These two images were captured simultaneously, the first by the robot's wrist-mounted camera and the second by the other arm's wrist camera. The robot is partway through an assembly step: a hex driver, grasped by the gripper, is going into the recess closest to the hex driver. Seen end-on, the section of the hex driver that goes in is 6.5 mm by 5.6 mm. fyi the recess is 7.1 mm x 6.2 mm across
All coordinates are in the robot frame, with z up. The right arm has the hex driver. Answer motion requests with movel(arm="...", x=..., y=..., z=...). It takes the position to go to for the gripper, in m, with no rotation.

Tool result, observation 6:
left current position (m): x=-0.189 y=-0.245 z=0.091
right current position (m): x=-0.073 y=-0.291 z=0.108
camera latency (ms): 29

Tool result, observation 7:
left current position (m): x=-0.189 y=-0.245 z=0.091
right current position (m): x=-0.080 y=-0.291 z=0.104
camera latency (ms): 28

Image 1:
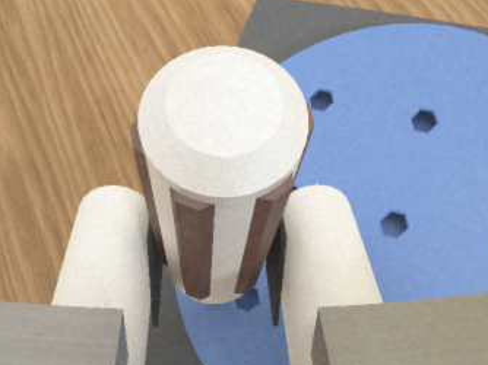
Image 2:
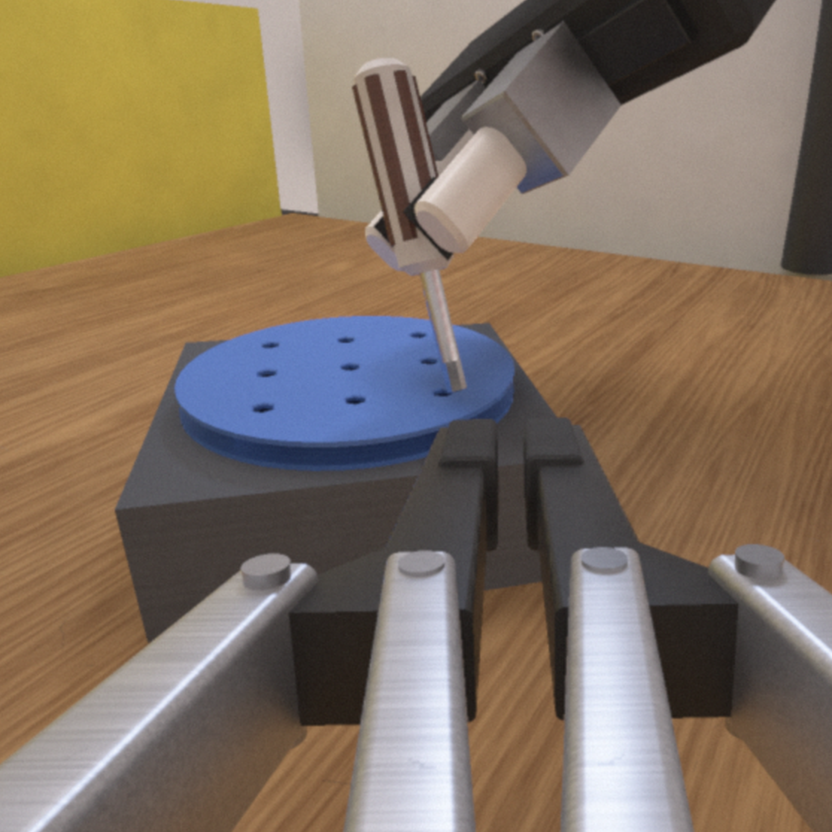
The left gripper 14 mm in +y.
movel(arm="left", x=-0.189, y=-0.231, z=0.091)

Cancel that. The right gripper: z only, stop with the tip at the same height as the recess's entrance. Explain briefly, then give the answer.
Now at x=-0.080 y=-0.291 z=0.104
Move by x=0.000 y=0.000 z=-0.003
x: -0.080 + 0.000 = -0.080
y: -0.291 + 0.000 = -0.291
z: 0.104 - 0.003 = 0.101
Answer: movel(arm="right", x=-0.080, y=-0.291, z=0.101)
